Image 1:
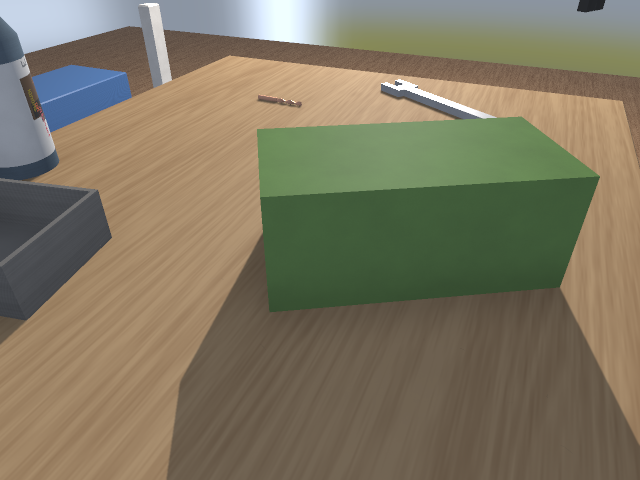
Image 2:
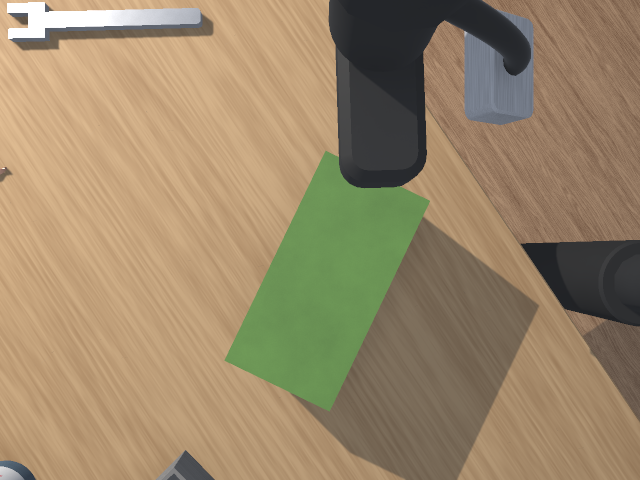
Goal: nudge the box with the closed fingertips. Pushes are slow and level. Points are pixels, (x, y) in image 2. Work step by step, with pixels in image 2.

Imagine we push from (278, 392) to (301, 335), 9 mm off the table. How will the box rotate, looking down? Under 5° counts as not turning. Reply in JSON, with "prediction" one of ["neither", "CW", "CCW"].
Center of mass: (326, 277)
The line of the push goes through the center of mass.
That leaves almost no lever to turn it.
Answer: {"prediction": "neither"}
